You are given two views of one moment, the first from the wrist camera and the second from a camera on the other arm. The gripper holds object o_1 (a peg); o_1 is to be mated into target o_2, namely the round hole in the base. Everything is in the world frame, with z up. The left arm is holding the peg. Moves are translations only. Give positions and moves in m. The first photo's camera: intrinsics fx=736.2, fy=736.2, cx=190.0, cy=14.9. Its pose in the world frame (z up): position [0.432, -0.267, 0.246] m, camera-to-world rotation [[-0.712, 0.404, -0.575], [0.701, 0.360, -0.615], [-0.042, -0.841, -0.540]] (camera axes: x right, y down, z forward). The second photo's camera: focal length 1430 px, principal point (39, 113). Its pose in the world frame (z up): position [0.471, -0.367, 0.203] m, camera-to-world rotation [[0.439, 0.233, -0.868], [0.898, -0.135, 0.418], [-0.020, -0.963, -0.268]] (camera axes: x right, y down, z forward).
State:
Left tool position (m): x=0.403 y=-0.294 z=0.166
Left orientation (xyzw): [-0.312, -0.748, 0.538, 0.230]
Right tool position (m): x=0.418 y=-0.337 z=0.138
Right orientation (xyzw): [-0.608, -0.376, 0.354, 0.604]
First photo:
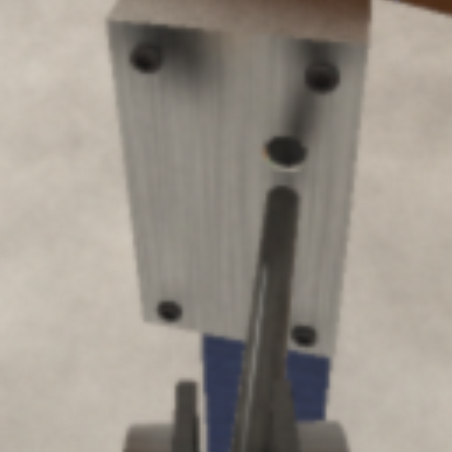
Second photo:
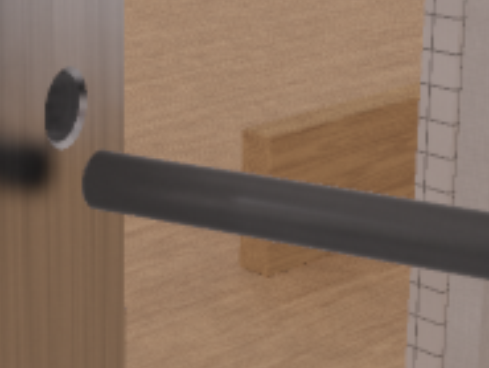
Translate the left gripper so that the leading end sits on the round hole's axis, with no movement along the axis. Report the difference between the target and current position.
x=0.000 y=0.000 z=0.006

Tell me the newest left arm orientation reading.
[-0.312, -0.748, 0.538, 0.230]
